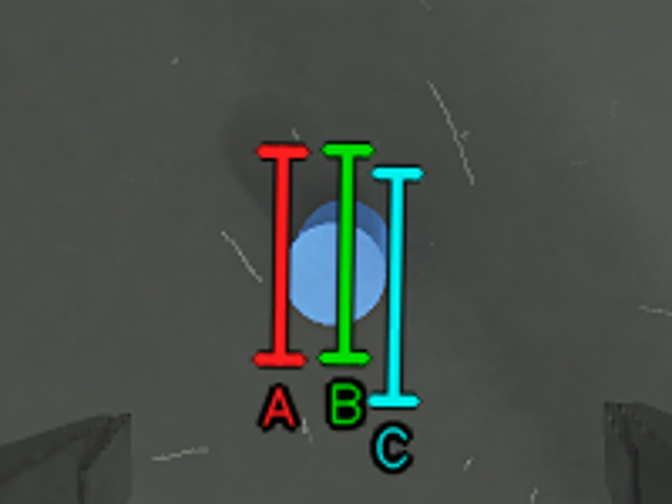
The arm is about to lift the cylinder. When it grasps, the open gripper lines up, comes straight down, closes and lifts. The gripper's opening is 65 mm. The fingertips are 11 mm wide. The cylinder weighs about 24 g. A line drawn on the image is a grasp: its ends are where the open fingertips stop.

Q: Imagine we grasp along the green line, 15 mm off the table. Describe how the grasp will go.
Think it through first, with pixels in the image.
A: Open fingertips: [344, 358] and [347, 150]
Way in: clear.
The fingers overlap it by 23 mm from their tips.
Width at the pads: 29 mm
Once gripped, the pads press on it head-on.
Weight: about 24 g
Center of mass: [339, 258], 2 mm horizontally from the middle of where it's gripped
The pads can hold that.
Answer: It's held firmly, and lifts cleanly.
